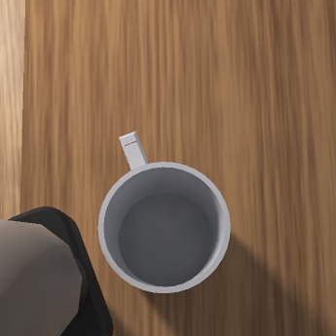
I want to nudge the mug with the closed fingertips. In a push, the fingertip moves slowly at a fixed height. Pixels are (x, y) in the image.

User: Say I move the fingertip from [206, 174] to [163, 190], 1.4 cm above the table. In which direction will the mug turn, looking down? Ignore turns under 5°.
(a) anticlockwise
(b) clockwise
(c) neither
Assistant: a
